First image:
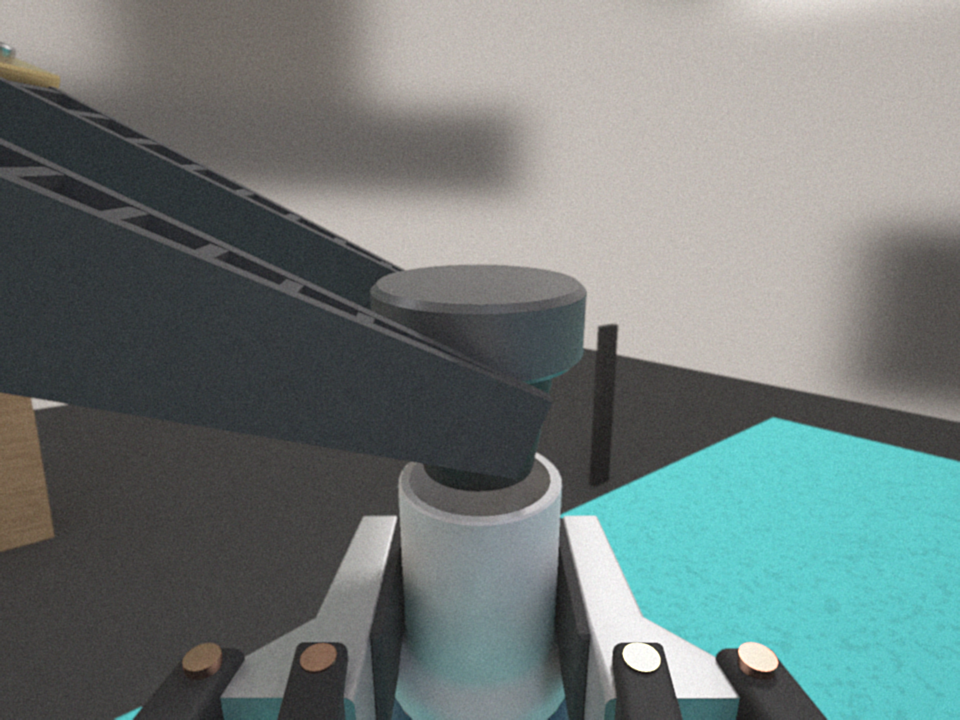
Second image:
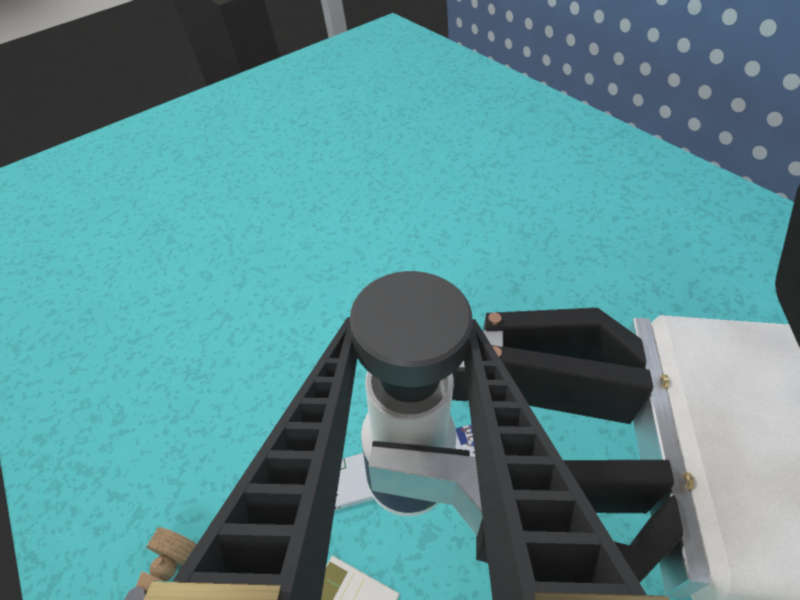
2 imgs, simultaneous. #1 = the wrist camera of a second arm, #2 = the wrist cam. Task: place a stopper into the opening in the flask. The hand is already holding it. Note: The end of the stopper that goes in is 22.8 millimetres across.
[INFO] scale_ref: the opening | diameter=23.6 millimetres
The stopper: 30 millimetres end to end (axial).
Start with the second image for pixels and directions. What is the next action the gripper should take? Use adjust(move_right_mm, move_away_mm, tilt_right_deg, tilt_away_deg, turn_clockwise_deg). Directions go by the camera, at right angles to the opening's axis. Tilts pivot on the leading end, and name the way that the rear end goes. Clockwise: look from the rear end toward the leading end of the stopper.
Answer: adjust(-0.2, 0.3, 0, 0, 0)
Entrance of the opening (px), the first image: (480, 476)
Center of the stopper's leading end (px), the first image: (478, 462)
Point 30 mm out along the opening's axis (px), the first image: (480, 300)
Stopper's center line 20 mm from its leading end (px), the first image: (478, 347)
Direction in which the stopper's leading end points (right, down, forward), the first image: [0.00, 0.95, 0.32]
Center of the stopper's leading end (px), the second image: (410, 376)
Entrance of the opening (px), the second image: (409, 380)
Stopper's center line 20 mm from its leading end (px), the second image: (410, 336)
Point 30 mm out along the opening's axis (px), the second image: (410, 319)
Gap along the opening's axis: 2.7 mm
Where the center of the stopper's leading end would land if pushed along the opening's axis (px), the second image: (410, 380)
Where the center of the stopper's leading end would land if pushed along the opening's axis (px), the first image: (478, 476)
